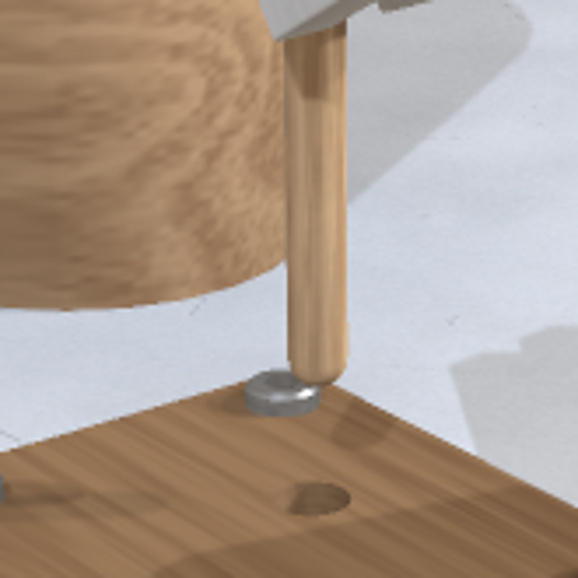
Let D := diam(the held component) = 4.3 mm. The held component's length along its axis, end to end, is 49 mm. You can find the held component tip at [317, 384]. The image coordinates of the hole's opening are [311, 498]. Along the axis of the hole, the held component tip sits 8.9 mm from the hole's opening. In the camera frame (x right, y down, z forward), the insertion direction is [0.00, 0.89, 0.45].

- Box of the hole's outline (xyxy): [271, 481, 351, 516]
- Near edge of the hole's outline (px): [311, 516]
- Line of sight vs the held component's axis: 67°
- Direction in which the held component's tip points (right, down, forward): [0.00, 0.89, 0.45]
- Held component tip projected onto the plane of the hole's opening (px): [318, 495]
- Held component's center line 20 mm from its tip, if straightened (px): [315, 115]
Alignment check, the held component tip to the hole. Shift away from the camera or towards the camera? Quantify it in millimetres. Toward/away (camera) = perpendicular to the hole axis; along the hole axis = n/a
Towards, 1 mm
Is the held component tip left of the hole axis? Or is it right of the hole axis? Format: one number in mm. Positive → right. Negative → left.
1
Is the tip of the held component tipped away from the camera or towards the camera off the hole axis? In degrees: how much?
0°
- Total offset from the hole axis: 1 mm
